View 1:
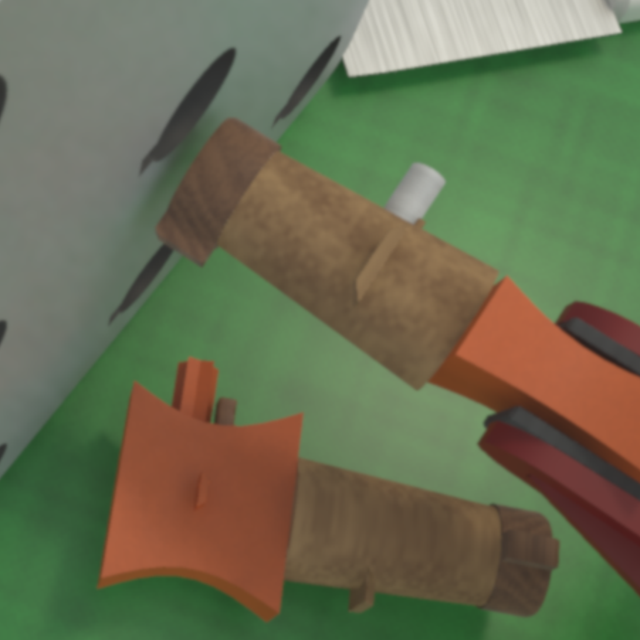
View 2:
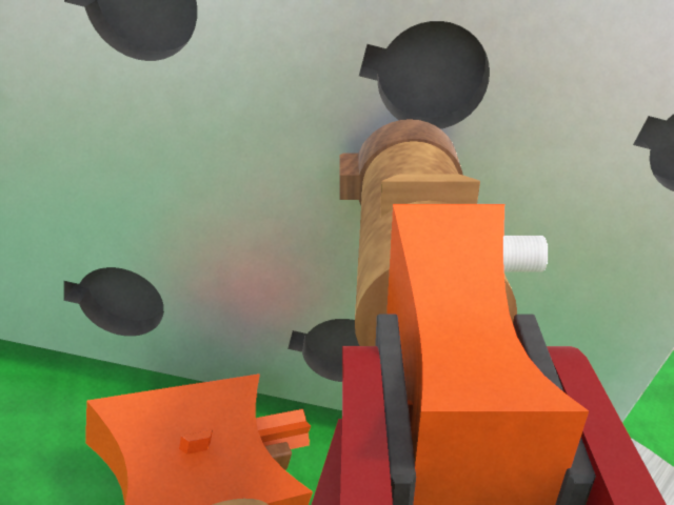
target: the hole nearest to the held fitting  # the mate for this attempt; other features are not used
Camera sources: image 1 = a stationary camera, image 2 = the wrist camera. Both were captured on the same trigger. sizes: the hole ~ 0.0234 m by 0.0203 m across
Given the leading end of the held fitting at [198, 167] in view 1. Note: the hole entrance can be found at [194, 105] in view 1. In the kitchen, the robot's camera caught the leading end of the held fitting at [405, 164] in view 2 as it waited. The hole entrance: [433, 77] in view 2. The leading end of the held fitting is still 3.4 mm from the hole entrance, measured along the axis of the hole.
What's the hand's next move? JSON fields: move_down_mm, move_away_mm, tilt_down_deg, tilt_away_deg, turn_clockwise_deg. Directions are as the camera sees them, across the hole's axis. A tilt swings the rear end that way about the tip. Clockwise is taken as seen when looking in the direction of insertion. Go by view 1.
{"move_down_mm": -7.2, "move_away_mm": -14.6, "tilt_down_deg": 3, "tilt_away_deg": -2, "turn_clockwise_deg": 13}
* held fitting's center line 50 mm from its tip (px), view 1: [481, 346]
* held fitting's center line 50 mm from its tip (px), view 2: [439, 343]
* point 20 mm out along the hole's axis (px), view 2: [441, 119]
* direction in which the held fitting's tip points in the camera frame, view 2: [0.00, -0.57, 0.82]
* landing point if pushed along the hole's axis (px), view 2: [405, 156]
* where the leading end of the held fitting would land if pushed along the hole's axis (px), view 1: [180, 154]

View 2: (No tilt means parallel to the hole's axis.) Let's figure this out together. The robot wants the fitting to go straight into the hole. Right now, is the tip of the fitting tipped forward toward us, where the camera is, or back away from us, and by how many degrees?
Forward toward us, 2.1 degrees.

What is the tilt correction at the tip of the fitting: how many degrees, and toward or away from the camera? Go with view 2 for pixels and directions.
2.1° away from the camera
